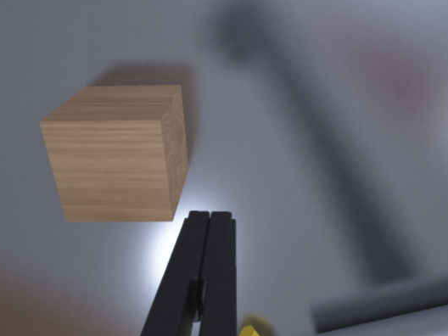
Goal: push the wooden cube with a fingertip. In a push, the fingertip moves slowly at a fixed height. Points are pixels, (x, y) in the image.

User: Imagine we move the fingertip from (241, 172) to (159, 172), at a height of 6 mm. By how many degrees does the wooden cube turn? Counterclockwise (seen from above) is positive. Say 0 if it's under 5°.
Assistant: -27

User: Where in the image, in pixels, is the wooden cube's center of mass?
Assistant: (126, 149)

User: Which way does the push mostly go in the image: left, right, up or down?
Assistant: left
